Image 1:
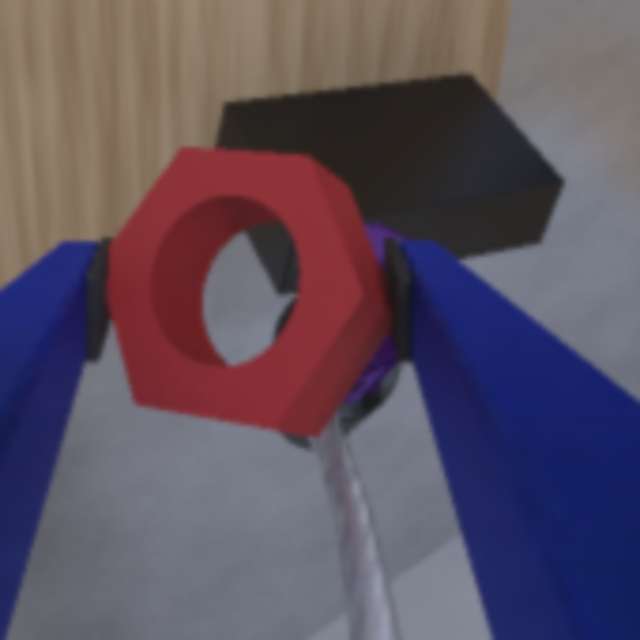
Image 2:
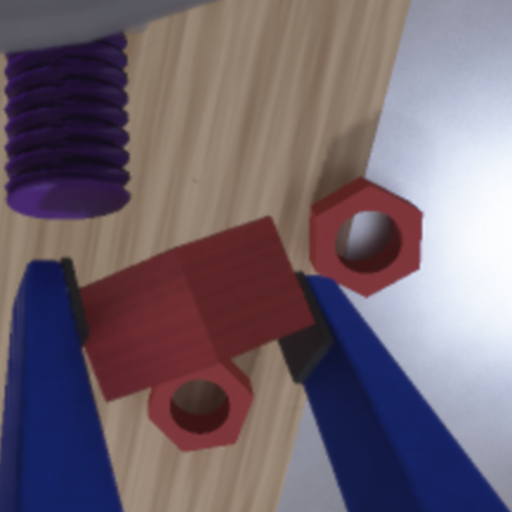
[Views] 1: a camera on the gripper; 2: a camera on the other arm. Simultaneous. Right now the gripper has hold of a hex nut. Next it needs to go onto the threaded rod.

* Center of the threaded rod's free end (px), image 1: [368, 290]
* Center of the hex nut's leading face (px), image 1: [271, 298]
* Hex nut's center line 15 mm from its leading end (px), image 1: [229, 280]
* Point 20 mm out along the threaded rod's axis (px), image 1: [381, 264]
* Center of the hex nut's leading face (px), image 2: [161, 260]
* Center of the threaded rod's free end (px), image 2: [67, 204]
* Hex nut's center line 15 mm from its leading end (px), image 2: [197, 350]
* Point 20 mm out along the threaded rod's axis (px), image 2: [69, 331]
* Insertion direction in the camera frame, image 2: [0.00, -0.99, 0.17]
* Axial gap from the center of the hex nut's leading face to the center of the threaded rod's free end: 9 mm
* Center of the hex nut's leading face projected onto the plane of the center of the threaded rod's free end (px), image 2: [159, 206]
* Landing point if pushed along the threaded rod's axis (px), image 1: [270, 308]
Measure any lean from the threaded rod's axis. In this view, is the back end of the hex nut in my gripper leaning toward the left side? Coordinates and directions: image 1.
Yes
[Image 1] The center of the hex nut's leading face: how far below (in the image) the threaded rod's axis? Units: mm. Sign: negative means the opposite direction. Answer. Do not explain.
2
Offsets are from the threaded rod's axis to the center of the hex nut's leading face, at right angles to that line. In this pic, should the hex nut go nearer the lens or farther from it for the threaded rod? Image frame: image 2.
Nearer
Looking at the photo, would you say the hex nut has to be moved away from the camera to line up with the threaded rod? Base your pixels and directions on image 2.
No
